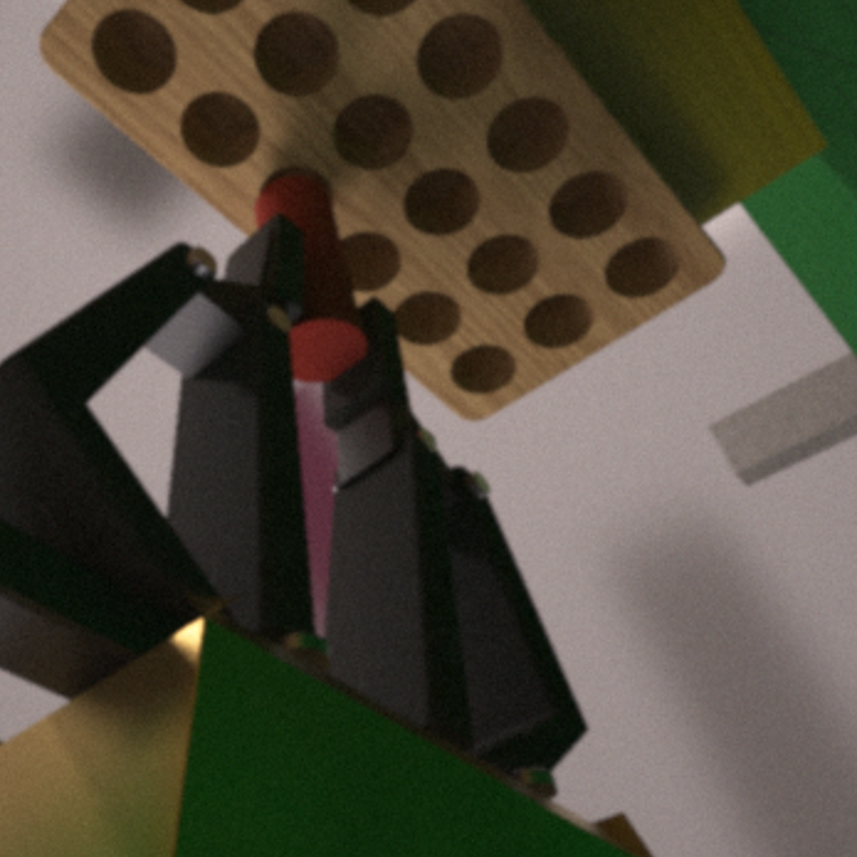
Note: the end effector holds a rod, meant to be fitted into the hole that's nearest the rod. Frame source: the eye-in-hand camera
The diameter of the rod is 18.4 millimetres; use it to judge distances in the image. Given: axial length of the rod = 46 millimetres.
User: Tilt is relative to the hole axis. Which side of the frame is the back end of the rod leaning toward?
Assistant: Right
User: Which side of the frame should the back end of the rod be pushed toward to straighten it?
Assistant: Left
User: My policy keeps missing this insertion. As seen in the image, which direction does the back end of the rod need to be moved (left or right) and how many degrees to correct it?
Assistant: Left, 10 degrees
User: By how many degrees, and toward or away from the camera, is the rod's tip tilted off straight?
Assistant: 9 degrees, toward the camera.
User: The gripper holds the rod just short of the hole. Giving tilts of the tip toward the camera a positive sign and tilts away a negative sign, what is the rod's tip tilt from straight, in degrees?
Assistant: +9°
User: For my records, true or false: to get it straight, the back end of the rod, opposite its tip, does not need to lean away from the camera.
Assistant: True
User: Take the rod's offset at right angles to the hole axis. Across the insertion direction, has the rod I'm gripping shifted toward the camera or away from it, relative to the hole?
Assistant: It has shifted toward the camera.
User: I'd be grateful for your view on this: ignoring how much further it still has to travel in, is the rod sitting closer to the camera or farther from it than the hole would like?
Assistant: closer
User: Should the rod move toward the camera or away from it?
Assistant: away
